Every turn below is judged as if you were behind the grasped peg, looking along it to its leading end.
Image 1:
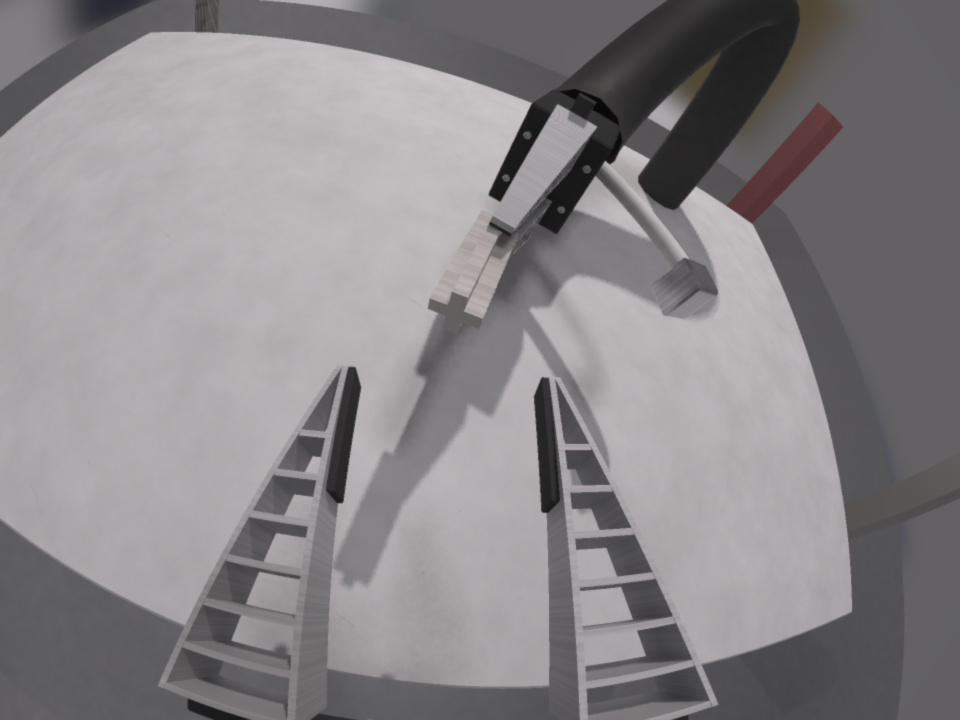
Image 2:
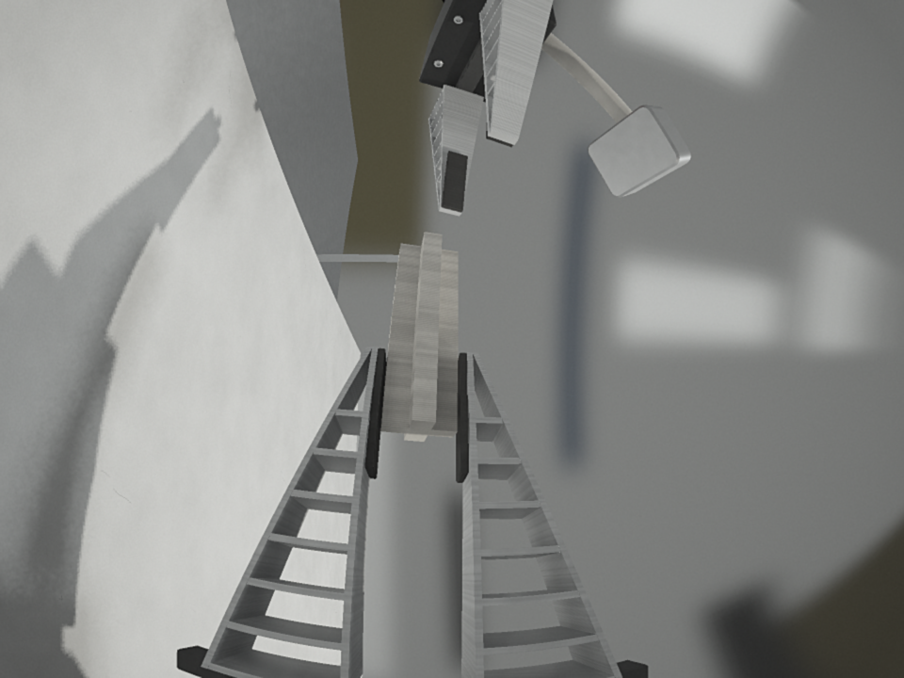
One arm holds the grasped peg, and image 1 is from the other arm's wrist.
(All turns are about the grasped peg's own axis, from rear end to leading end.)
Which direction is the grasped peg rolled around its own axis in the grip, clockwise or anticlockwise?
clockwise

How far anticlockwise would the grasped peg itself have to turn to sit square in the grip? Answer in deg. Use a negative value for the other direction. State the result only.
7.0
